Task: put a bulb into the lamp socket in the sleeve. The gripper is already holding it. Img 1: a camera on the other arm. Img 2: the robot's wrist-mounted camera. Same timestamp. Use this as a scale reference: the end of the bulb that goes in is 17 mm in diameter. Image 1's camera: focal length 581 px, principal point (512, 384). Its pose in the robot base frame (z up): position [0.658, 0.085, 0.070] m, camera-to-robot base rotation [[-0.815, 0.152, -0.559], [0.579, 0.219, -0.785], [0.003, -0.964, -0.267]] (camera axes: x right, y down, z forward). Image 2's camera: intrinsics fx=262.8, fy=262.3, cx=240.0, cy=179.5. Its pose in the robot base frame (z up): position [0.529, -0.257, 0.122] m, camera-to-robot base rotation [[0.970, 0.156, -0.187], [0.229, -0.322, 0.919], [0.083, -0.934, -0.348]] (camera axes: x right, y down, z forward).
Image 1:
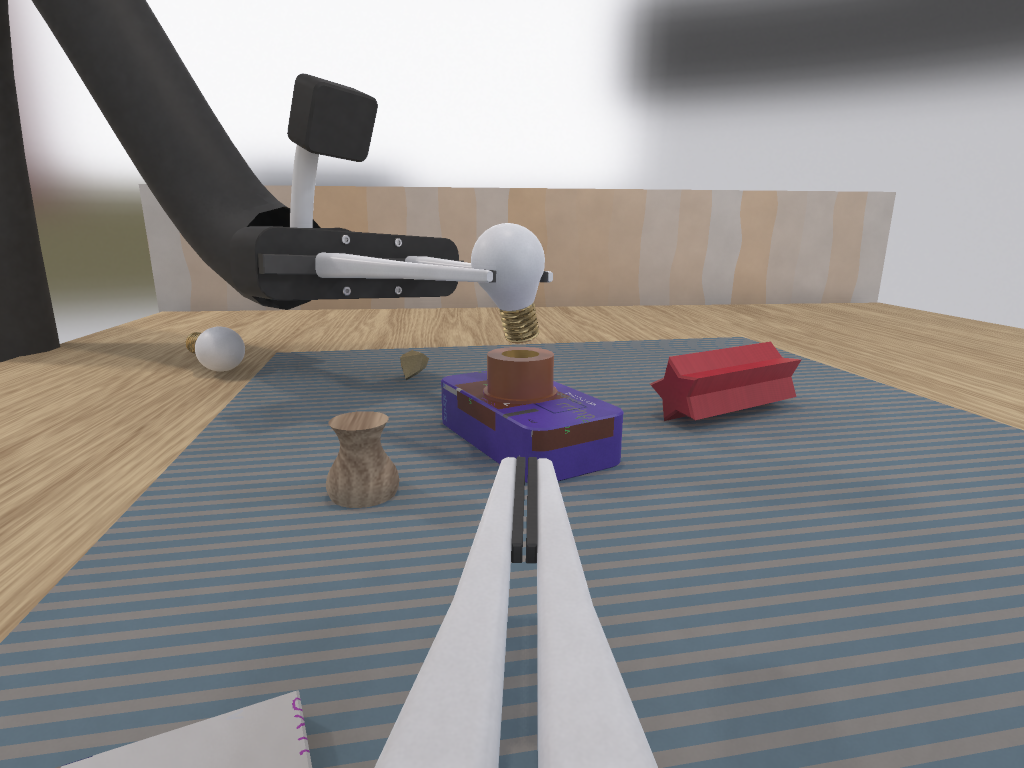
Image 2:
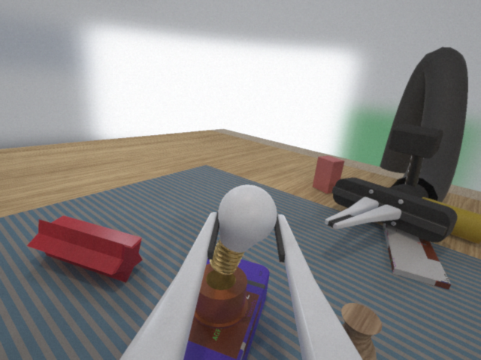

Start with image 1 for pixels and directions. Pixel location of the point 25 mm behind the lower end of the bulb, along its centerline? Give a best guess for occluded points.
(512, 286)
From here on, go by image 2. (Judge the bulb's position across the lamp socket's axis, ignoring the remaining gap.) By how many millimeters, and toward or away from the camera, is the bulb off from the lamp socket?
1.2 mm away from the camera.
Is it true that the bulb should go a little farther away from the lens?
No
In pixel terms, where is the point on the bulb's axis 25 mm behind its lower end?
(238, 231)
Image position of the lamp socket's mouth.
(220, 279)
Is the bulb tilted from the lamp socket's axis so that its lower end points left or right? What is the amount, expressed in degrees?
Left, 19 degrees
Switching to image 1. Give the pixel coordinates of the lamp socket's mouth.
(520, 353)
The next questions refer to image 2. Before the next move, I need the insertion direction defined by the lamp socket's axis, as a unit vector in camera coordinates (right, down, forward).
[-0.08, 0.93, 0.35]
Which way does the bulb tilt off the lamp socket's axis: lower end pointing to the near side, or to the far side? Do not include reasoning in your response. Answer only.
Near side
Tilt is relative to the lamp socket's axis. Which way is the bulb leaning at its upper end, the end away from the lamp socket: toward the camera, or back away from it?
Back away from it
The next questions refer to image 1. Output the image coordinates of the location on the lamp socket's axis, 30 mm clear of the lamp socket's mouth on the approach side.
(521, 290)
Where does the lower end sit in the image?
(522, 335)
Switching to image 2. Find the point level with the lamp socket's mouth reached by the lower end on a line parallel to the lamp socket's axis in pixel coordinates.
(221, 277)
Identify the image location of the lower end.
(222, 265)
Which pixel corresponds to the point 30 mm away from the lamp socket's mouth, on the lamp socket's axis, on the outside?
(224, 236)
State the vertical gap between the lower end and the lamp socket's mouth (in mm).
9.1 mm
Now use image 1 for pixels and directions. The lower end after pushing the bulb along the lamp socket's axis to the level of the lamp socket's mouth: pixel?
(522, 354)
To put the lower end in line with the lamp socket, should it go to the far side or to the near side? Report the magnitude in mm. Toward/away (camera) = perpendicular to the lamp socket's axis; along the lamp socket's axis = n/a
Far side, 0.9 mm
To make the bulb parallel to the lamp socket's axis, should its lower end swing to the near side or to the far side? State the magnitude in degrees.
Near side, 16 degrees
